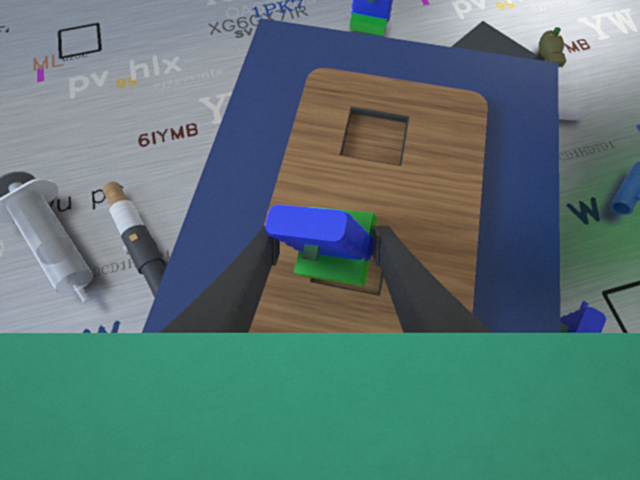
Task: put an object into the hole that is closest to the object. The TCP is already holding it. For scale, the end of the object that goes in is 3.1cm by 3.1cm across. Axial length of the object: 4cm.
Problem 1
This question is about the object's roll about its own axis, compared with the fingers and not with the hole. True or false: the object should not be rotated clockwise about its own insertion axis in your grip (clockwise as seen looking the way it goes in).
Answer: True

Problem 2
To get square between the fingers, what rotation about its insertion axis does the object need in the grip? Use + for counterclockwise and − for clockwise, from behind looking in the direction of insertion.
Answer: 12°

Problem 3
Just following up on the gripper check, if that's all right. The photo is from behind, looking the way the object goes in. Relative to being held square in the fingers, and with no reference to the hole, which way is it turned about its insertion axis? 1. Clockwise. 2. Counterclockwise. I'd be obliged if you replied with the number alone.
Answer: 1

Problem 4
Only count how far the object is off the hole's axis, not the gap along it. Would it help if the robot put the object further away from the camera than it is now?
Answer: Yes

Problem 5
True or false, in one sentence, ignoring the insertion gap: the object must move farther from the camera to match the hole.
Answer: True, it must move farther from the camera.

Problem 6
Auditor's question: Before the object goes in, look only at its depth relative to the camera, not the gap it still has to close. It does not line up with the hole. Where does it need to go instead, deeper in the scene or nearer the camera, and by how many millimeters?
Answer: Deeper in the scene, 1 mm

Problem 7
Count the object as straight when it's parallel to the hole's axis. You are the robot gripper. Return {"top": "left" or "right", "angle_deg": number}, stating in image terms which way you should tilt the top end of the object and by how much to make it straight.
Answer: {"top": "right", "angle_deg": 20}

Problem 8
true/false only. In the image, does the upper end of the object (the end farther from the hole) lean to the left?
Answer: true

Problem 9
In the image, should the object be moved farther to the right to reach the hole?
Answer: Yes

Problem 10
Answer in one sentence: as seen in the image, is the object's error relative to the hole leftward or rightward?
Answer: Its error is leftward.

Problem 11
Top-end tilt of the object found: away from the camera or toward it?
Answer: The top end is tilted 10° toward the camera.

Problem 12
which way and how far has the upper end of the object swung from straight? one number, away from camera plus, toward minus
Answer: -10°

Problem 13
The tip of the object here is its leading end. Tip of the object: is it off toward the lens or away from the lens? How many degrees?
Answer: Away from the lens, 10°

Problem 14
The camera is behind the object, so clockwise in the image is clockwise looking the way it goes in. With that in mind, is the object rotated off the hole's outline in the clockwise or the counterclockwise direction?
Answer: It's rotated off in the clockwise direction.
